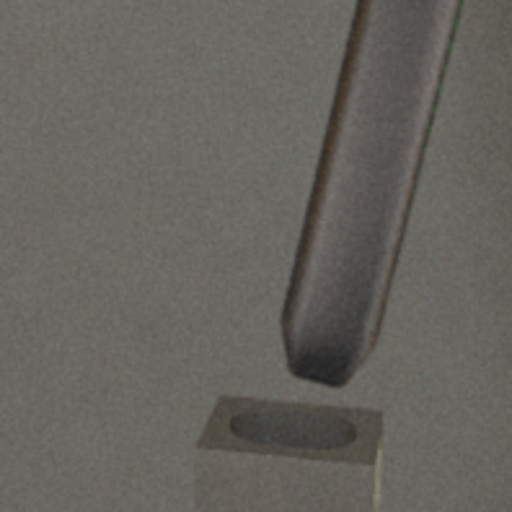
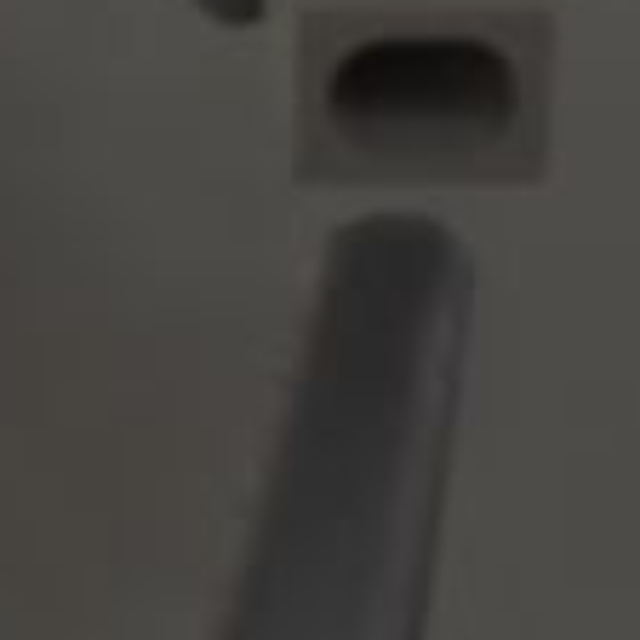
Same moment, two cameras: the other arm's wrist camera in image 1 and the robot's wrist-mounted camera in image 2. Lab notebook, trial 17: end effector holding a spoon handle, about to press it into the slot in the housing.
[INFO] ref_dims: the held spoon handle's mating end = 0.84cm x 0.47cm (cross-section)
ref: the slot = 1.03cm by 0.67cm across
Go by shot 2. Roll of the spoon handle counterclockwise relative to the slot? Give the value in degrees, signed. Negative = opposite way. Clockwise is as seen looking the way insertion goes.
0.0
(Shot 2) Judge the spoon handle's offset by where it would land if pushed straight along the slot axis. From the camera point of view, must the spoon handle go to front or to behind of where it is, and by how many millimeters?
To front, 6.8 mm
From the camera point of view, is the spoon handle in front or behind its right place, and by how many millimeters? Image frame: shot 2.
Behind, 6.8 mm
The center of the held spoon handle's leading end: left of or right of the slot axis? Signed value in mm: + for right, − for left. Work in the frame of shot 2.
-3.0
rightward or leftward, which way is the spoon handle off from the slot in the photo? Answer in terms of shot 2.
leftward
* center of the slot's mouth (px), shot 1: [293, 428]
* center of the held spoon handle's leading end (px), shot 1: [316, 376]
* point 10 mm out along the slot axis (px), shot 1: [298, 306]
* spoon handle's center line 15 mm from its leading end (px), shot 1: [358, 208]
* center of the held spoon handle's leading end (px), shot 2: [402, 235]
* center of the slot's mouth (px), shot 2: [422, 97]
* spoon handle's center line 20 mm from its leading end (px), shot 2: [363, 419]
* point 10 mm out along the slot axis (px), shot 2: [444, 169]
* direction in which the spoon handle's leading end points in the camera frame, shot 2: [0.19, -0.32, 0.93]
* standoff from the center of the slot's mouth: 1.4 mm
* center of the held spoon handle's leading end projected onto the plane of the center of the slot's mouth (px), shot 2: [399, 224]
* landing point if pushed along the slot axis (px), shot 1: [316, 393]
